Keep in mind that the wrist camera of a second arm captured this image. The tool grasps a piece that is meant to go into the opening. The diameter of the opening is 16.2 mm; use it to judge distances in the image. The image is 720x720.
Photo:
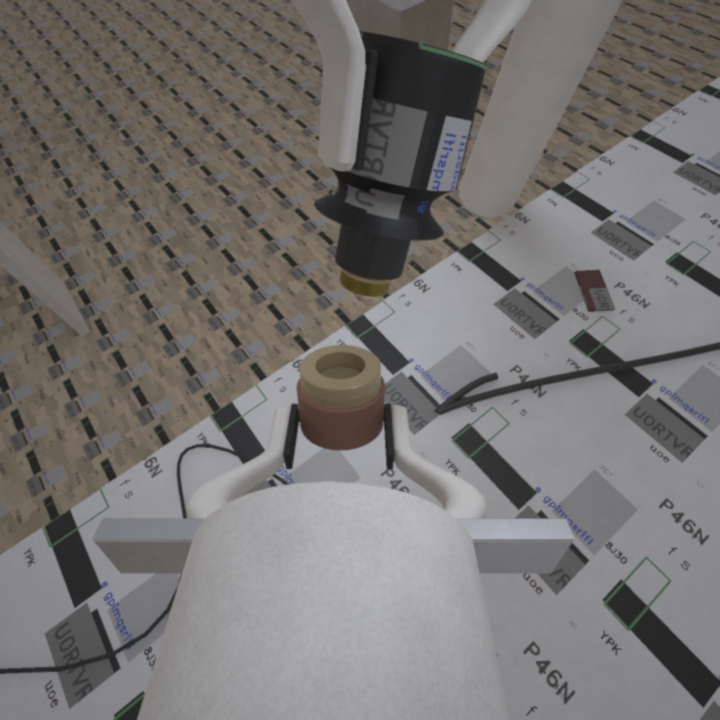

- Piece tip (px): (364, 285)
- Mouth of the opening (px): (340, 364)
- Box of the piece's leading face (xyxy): [340, 275, 388, 296]
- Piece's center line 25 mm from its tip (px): (383, 197)
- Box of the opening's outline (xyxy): [315, 351, 365, 379]
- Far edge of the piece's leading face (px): (363, 276)
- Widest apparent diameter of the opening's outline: 50 px
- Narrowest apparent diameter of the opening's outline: 27 px
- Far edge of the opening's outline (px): (340, 351)
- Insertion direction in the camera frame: [0.00, 0.85, 0.53]
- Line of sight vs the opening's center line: 57 degrees
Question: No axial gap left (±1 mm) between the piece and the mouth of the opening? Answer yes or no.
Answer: No
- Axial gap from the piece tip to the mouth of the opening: 26.7 mm
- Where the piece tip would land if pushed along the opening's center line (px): (363, 362)
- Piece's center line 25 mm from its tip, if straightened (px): (364, 195)
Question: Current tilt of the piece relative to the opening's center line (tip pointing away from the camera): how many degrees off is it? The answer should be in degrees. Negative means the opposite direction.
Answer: 1
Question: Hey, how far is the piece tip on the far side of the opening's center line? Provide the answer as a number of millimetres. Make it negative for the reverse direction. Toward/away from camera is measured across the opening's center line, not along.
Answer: 1.0
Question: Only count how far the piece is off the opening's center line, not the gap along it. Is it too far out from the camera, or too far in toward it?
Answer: Too far out from the camera, 1.0 mm.
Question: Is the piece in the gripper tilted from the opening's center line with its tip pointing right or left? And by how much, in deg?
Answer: 11 degrees left
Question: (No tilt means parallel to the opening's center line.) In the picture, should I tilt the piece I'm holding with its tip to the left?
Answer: No
